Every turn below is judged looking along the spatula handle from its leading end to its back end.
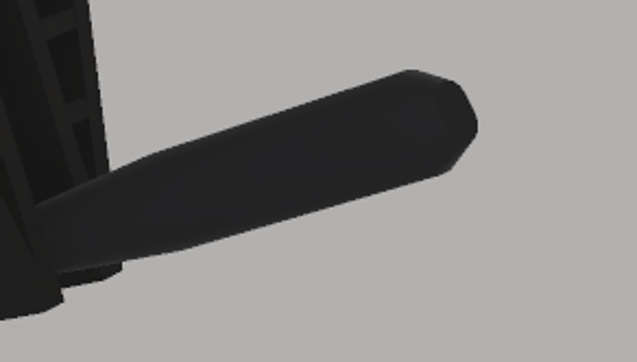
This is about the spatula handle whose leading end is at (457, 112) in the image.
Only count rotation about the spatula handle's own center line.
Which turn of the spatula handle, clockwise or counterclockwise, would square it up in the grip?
Clockwise
